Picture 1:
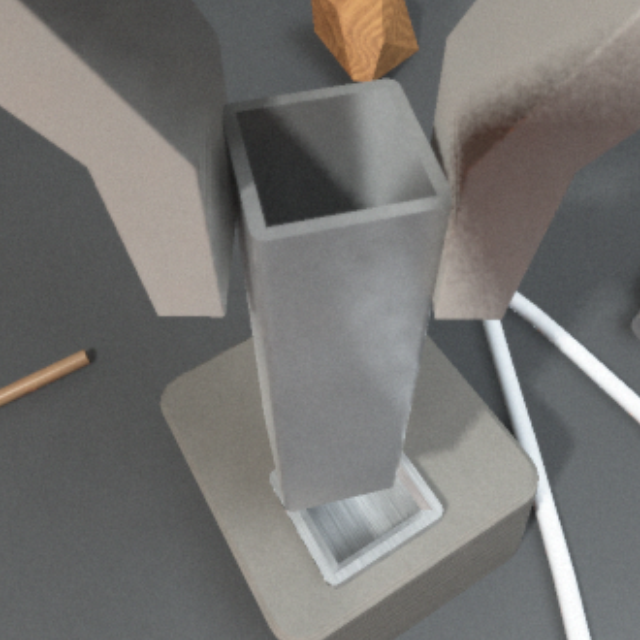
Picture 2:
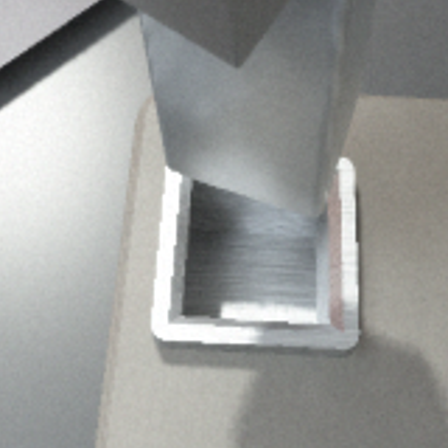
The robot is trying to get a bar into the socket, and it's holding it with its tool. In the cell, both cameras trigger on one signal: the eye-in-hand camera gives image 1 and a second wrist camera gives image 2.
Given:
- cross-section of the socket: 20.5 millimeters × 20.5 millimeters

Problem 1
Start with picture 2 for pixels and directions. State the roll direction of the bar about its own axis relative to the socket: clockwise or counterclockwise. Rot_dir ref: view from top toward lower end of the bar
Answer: Clockwise
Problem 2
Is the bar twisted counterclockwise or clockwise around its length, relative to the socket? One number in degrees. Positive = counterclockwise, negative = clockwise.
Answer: -16
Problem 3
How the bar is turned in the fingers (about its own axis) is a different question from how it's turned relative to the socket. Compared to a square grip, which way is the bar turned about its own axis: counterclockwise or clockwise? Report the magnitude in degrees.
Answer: 15° counterclockwise
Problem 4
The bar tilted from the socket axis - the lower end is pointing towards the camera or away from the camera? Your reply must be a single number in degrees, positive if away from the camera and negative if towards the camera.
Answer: 6
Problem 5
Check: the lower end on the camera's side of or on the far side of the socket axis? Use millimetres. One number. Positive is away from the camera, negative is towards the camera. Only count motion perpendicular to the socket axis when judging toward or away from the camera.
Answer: 2.9
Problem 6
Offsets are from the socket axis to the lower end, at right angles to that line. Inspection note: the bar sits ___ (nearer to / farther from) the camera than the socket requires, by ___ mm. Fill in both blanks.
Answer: Farther from, 2.9 mm
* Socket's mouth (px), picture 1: (353, 493)
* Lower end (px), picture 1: (328, 447)
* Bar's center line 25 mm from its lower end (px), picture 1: (329, 378)
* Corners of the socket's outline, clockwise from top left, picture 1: (289, 479), (368, 431), (421, 507), (337, 561)
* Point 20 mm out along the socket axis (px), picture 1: (344, 454)
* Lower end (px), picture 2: (266, 119)
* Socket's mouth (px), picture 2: (258, 242)
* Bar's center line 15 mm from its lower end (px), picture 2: (267, 63)
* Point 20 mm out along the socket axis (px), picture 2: (268, 176)
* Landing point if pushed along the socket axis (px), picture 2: (253, 221)
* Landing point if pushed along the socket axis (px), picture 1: (343, 504)
